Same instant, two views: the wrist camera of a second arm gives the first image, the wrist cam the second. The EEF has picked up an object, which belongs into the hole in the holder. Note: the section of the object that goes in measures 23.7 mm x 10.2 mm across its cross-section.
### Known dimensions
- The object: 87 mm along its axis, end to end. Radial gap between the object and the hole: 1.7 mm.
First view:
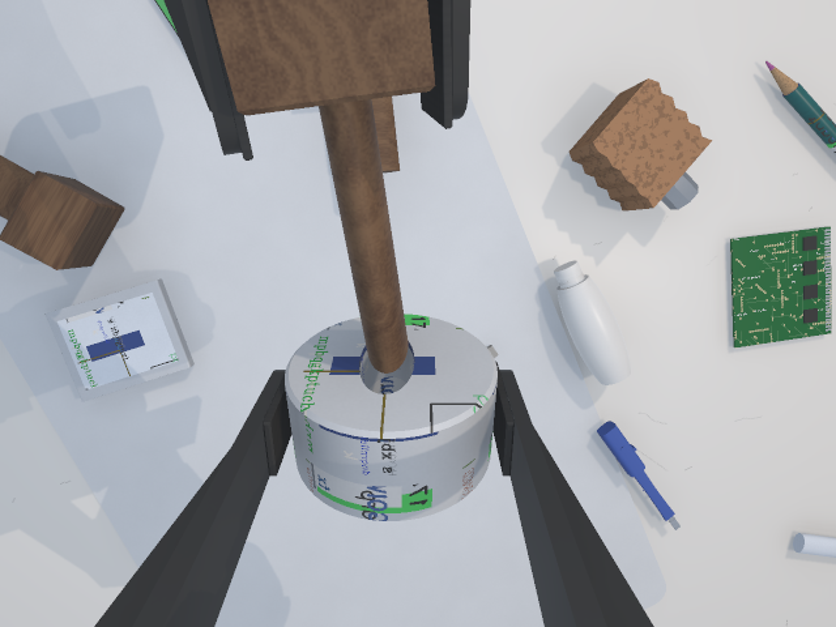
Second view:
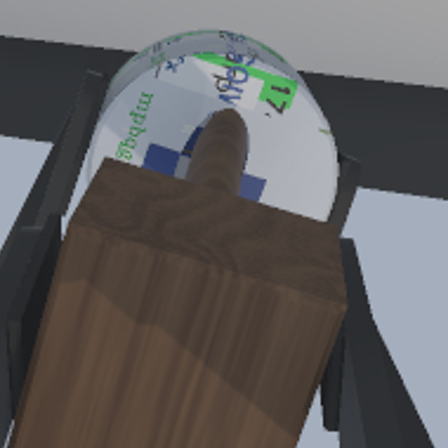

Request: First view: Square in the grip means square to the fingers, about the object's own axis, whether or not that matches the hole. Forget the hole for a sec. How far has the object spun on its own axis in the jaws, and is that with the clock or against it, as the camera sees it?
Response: 15 degrees with the clock
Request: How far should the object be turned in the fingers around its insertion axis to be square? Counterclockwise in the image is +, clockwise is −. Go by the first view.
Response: 15°
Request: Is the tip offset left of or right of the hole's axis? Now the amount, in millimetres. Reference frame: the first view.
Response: 0.3 mm right
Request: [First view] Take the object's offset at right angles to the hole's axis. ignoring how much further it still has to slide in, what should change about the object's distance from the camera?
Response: make it closer
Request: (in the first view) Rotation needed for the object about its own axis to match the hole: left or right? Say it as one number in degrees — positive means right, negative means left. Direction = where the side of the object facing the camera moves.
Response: -3
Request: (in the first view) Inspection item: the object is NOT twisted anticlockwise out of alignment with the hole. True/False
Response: False
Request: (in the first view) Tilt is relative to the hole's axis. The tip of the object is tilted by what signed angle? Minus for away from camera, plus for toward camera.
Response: -2°
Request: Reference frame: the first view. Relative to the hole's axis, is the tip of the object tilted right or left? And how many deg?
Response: 7 deg right
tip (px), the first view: (387, 344)
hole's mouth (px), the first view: (387, 360)
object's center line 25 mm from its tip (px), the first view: (371, 253)
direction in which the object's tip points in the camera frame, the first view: [0.11, 0.85, 0.52]
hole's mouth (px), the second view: (209, 170)
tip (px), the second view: (215, 163)
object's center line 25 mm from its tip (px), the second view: (206, 207)
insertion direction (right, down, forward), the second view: [-0.05, -0.27, 0.96]
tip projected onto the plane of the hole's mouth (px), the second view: (214, 158)
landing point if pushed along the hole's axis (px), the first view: (388, 354)
